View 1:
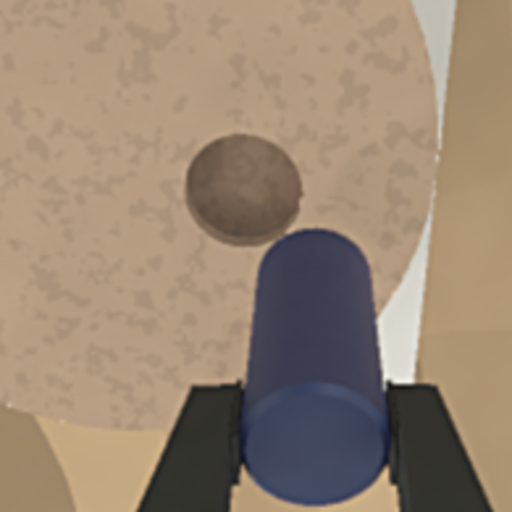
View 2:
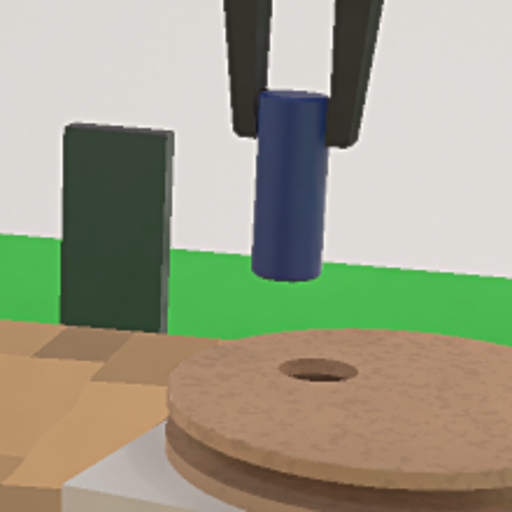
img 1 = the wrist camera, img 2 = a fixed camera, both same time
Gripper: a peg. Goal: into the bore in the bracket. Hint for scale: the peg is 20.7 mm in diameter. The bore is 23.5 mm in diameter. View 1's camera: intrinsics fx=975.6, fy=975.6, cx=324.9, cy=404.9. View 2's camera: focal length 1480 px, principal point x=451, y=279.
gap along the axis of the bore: 25.4 mm
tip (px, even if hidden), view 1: x=314, y=279
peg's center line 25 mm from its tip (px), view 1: x=314, y=347
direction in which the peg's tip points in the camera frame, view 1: [-0.01, -0.55, 0.84]
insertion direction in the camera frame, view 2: [-0.08, 0.97, 0.22]
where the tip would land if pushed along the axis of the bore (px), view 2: x=281, y=357
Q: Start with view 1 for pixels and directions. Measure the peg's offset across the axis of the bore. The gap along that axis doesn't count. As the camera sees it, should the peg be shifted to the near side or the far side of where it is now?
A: the near side
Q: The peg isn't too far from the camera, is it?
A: Yes, it is.
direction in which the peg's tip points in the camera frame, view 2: [-0.08, 0.97, 0.22]
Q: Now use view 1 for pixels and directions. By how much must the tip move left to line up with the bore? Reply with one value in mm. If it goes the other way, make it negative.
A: 14.6
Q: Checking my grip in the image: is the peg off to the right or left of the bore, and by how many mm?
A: Right, 14.6 mm
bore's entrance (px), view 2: x=318, y=369
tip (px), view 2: x=285, y=274
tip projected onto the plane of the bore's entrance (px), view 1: x=314, y=224
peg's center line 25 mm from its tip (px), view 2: x=290, y=191
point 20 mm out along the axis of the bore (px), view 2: x=322, y=303
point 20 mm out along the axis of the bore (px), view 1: x=236, y=232
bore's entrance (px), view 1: x=243, y=192
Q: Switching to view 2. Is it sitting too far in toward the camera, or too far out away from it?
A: Too far out away from it
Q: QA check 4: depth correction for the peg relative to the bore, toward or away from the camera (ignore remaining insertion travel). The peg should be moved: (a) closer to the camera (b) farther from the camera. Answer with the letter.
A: a
